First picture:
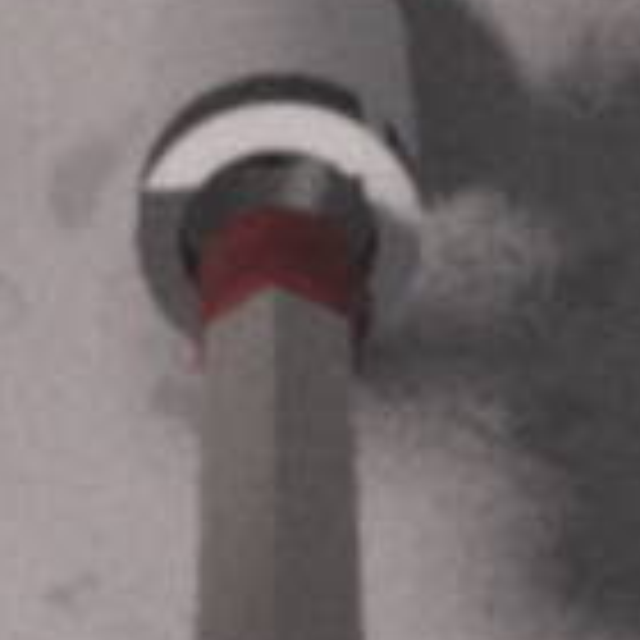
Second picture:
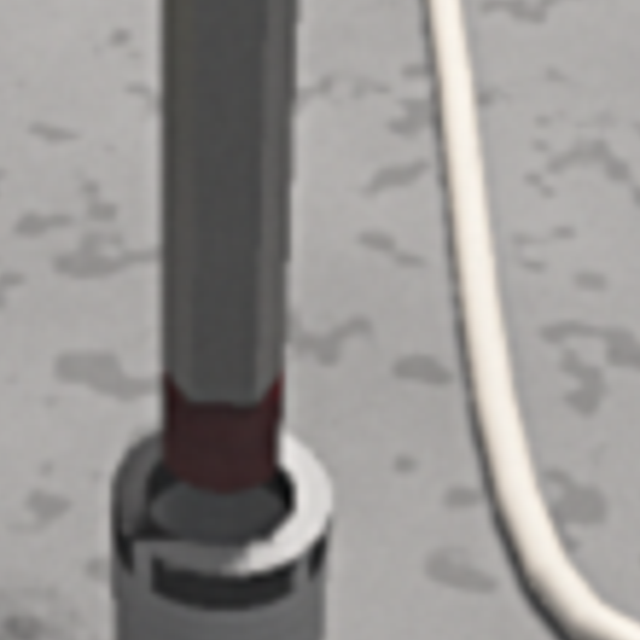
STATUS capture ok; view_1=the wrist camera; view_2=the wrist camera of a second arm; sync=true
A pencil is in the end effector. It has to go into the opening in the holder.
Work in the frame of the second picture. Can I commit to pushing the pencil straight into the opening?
Yes. It's lined up and straight, so guide it straight in.
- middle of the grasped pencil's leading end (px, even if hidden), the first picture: (279, 272)
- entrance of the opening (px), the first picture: (278, 242)
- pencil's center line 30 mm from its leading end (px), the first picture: (281, 549)
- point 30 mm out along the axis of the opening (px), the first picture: (281, 509)
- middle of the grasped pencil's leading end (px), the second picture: (221, 459)
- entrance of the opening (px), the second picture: (220, 492)
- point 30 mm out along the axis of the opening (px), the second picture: (225, 213)
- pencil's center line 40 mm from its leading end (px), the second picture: (228, 70)
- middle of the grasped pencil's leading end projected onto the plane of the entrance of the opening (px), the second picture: (220, 492)
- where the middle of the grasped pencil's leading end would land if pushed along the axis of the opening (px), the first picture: (278, 242)

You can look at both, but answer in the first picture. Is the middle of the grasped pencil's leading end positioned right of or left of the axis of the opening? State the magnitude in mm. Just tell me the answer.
0 mm
